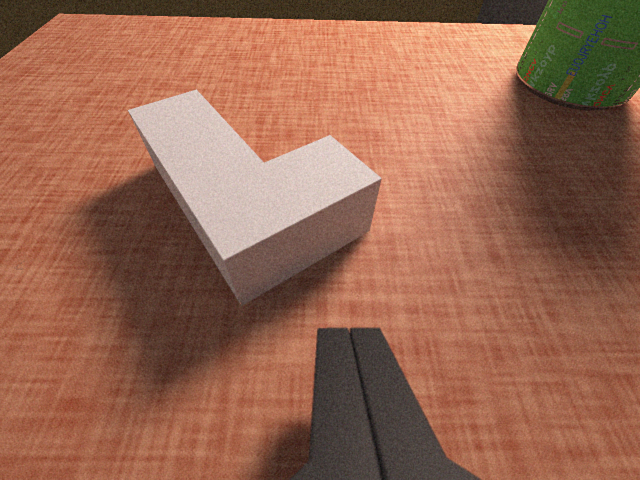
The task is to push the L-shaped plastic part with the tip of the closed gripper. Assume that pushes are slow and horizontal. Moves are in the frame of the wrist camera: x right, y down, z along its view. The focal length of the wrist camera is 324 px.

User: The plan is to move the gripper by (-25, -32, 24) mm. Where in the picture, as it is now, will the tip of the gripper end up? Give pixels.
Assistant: (268, 233)

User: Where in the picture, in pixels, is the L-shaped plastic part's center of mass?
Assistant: (241, 188)

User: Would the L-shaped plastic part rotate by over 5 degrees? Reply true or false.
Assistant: false
